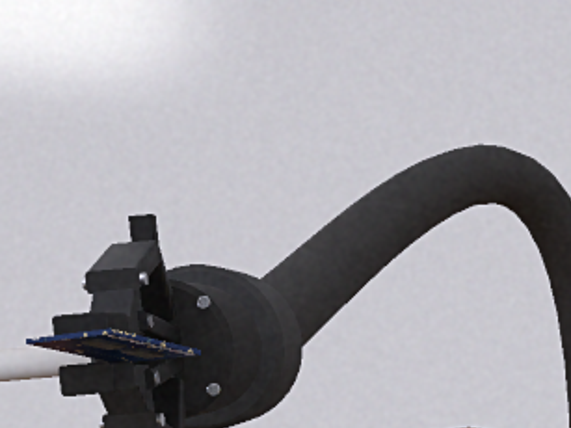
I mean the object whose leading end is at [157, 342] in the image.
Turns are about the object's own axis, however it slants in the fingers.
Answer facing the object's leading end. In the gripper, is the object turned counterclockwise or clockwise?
Clockwise

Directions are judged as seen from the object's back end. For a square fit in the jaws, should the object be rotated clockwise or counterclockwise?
Clockwise
